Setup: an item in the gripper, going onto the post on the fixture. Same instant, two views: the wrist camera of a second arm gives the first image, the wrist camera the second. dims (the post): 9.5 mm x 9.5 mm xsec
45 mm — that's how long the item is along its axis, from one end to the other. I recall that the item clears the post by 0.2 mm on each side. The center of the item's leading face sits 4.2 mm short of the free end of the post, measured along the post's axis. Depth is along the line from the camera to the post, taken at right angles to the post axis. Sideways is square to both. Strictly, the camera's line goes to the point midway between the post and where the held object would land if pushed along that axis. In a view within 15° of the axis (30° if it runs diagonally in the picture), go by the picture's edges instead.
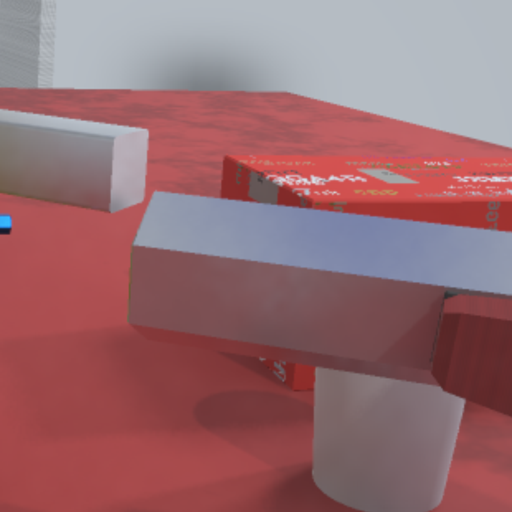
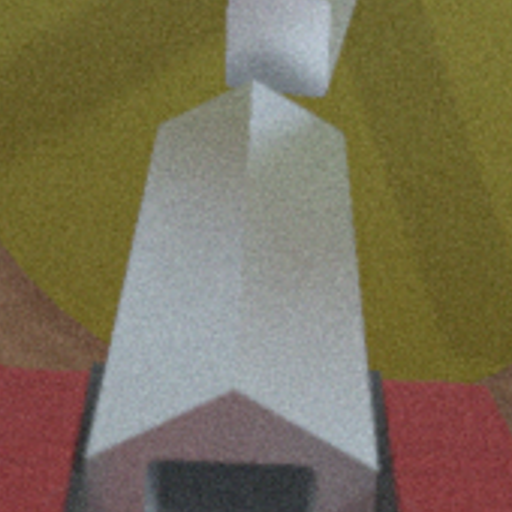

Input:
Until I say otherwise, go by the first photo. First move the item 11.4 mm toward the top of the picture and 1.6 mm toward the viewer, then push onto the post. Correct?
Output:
Not yet. Tilt the item's rear end 3 deg toward the bottom of the picture and 9 deg toward the viewer, pivoting on its leading end. Then make that move, and push it straight on.

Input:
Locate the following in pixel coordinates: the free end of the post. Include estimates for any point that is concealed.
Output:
(129, 170)

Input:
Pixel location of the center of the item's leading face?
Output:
(149, 266)

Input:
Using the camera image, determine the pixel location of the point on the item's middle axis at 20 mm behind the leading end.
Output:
(309, 288)

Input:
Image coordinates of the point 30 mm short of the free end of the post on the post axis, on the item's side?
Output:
(367, 207)

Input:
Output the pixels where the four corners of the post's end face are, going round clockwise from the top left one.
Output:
(114, 136), (148, 128), (144, 201), (109, 214)

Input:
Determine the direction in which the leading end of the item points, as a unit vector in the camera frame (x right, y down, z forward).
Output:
[-0.95, -0.12, 0.29]

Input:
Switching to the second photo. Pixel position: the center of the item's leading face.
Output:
(249, 176)

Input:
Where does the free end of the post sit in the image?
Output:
(277, 44)

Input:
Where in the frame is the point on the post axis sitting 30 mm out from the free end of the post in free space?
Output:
(207, 199)

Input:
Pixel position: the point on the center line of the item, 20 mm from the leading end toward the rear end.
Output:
(242, 298)

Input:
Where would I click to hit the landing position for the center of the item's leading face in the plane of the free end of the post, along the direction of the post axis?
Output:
(257, 156)

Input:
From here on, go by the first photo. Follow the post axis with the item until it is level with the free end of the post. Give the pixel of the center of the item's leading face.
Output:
(119, 260)
